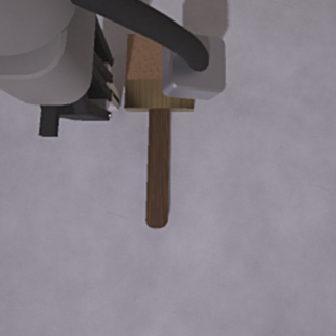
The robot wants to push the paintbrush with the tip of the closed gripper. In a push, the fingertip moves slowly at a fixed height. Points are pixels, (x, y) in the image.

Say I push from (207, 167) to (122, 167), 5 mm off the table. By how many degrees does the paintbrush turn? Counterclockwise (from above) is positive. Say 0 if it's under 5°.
-32

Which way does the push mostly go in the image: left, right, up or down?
left
